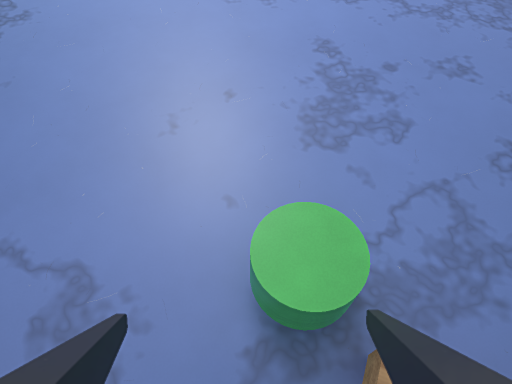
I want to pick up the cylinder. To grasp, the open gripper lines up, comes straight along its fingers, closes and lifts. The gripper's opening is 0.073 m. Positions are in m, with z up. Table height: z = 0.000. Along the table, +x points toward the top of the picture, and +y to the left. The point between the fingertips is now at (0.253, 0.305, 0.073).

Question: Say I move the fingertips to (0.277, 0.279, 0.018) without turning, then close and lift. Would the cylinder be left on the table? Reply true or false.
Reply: true

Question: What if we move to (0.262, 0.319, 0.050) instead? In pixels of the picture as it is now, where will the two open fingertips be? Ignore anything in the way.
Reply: (110, 313) and (307, 309)

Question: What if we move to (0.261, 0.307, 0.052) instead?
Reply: (142, 314) and (342, 311)

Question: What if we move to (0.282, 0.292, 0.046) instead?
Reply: (192, 267) and (368, 265)

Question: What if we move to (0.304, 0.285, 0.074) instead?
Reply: (206, 183) and (395, 181)

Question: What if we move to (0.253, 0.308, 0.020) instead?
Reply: (154, 355) and (325, 352)
